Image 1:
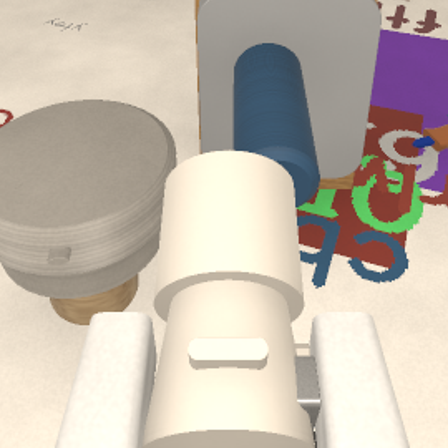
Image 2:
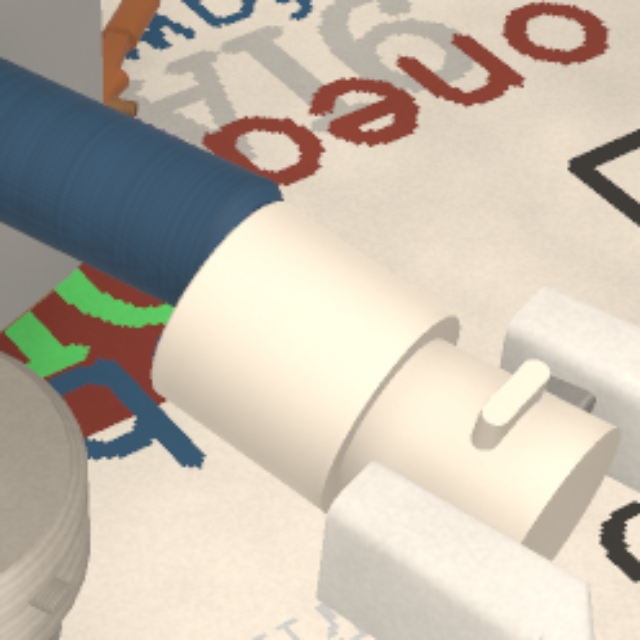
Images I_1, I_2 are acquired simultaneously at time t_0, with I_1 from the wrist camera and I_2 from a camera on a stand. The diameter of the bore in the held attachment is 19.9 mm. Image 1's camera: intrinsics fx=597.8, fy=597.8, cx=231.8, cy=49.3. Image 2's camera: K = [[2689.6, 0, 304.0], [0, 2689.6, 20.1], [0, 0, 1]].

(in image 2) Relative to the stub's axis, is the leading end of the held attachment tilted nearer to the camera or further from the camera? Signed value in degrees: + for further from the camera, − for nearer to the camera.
-10
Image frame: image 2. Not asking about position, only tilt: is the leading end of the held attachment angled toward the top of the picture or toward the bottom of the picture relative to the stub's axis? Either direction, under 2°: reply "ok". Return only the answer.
up
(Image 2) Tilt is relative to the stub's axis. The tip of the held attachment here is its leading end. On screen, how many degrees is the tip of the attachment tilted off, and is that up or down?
9°, up
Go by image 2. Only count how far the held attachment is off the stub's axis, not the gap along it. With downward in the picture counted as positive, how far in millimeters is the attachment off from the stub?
+6 mm
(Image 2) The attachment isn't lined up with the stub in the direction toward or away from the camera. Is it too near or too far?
Too near
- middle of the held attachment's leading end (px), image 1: [229, 188]
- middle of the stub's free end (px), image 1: [276, 187]
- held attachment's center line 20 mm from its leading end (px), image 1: [229, 284]
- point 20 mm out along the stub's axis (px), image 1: [283, 265]
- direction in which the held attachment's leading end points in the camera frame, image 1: [0.00, -0.68, 0.73]
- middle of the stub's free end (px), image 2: [252, 258]
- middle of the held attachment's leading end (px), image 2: [221, 297]
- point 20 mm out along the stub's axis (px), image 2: [393, 324]
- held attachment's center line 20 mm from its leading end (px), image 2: [362, 394]
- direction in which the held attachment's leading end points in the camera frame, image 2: [-0.79, -0.51, 0.33]
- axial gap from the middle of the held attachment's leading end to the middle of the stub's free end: 3 mm
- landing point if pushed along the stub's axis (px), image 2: [201, 287]
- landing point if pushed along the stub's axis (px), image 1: [229, 178]
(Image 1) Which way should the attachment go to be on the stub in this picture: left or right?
right
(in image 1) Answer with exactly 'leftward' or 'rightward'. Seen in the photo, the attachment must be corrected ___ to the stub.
rightward
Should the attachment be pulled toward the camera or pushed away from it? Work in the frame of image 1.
pushed
